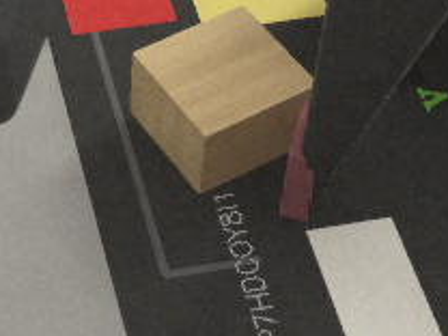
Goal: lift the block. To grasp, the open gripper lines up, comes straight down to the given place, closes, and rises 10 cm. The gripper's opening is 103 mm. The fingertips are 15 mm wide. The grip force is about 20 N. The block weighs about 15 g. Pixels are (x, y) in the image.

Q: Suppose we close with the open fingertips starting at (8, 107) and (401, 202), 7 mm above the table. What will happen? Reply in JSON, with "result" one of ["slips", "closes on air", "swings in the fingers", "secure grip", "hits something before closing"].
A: {"result": "slips"}
